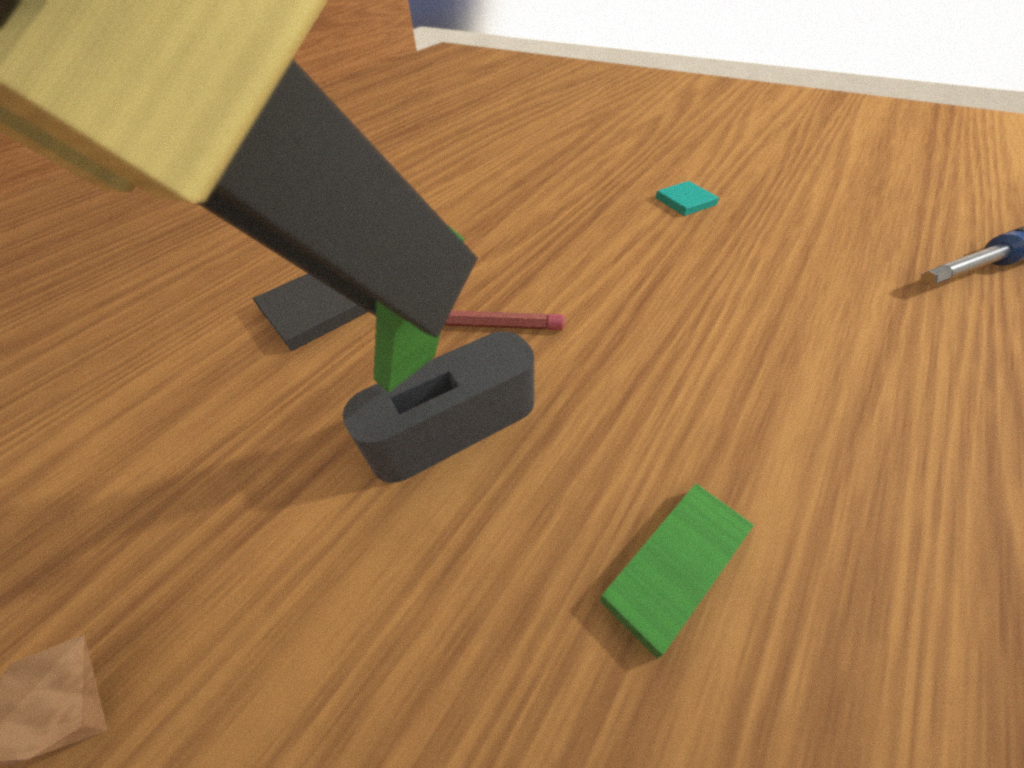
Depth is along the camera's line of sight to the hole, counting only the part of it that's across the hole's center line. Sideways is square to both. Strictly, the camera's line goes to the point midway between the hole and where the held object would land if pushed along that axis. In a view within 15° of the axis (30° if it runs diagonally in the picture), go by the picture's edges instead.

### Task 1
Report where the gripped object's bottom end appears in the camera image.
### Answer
(405, 367)
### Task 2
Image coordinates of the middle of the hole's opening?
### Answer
(424, 391)
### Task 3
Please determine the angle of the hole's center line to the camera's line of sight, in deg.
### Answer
41°
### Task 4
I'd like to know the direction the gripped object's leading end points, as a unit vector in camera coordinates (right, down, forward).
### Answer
[-0.29, 0.51, 0.81]
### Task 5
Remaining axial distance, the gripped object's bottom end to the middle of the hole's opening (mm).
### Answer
14.3 mm
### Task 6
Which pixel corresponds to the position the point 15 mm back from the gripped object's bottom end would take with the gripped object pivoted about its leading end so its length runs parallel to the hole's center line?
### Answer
(392, 333)
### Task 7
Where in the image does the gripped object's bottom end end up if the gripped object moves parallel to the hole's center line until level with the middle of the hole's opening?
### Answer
(415, 395)
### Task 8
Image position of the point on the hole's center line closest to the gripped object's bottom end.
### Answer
(415, 363)
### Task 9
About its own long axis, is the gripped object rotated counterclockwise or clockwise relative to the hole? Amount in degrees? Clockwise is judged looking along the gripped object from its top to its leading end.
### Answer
counterclockwise, 22°
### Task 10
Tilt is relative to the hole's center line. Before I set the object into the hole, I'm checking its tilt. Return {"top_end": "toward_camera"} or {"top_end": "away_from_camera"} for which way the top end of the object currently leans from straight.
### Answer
{"top_end": "toward_camera"}
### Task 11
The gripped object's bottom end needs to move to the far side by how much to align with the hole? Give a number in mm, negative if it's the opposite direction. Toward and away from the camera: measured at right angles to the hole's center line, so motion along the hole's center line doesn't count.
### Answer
0.4
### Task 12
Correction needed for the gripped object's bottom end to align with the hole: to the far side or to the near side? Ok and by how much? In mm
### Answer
far side, 0.4 mm
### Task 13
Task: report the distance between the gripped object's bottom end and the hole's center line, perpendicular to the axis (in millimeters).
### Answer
3.5 mm
